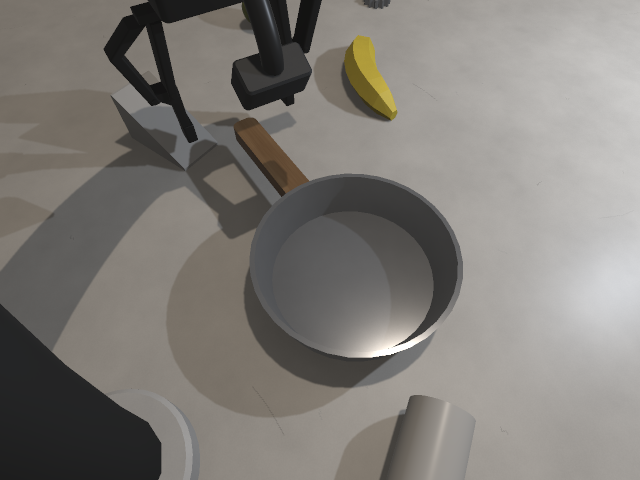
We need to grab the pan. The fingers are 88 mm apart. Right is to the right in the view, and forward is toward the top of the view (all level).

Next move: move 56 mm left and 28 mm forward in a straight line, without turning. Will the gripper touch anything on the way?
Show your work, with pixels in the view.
Path of the gripper's tip: (240, 117) to (184, 97)
Height above the table: 26 mm to 26 mm
After 22 mm, a finger hits the wedge at (163, 124).
Answer: Yes.
